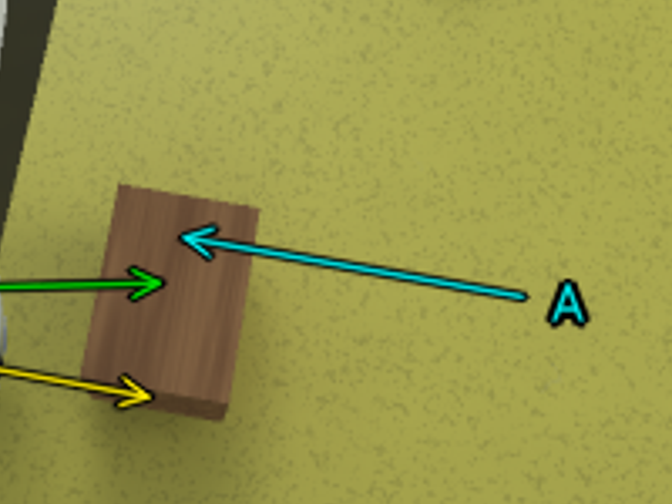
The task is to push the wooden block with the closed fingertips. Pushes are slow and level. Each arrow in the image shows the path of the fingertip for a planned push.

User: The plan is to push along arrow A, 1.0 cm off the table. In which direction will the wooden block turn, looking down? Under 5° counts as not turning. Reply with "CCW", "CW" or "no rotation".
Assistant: CCW

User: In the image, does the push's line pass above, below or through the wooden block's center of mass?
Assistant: Above it

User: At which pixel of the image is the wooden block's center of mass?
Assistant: (172, 307)

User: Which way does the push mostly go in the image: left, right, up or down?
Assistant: left
